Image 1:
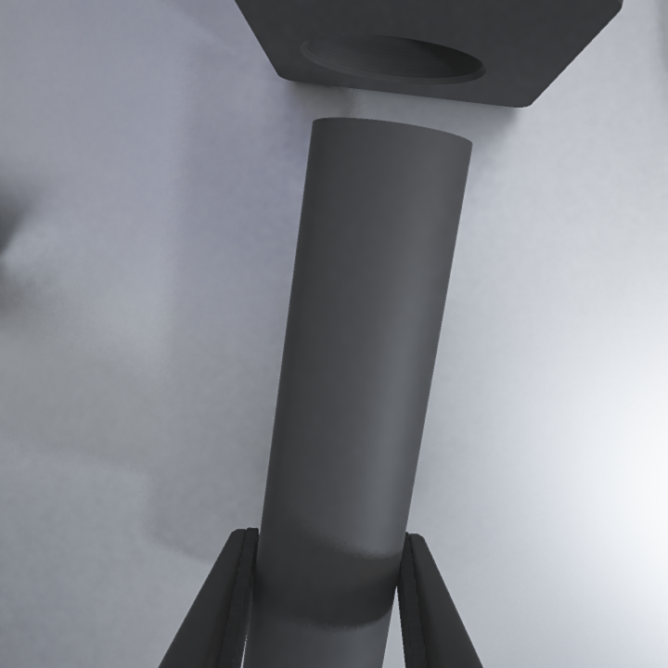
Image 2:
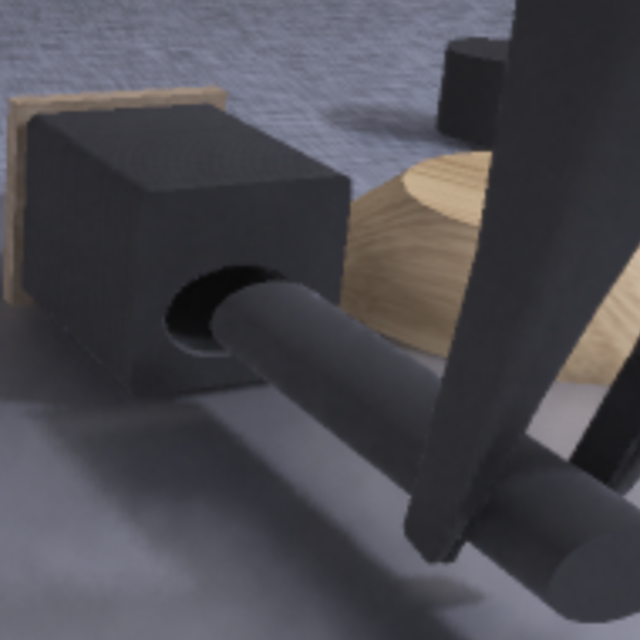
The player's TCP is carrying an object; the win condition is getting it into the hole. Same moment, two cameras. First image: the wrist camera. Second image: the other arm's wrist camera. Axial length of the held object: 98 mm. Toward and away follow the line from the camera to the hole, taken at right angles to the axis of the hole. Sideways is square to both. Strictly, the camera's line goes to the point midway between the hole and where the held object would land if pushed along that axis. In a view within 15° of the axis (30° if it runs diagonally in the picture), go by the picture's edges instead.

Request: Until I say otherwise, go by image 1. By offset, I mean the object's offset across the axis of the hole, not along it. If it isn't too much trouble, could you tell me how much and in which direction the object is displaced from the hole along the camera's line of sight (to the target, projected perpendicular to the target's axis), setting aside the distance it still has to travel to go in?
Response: 2.6 mm toward the camera
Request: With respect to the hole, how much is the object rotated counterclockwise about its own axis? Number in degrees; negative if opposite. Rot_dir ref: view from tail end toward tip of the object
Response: -4.9
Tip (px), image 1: (392, 134)
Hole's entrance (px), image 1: (391, 61)
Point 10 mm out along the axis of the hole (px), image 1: (382, 127)
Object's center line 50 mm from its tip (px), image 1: (346, 436)
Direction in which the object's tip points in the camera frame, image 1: [0.14, -0.98, -0.15]
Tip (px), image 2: (269, 318)
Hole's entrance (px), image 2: (231, 311)
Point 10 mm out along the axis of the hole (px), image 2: (255, 329)
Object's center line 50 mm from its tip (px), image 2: (419, 428)
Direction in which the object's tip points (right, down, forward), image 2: [-0.43, -0.37, 0.83]
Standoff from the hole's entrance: 11.4 mm
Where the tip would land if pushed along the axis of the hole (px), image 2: (240, 298)
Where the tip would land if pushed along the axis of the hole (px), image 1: (403, 57)
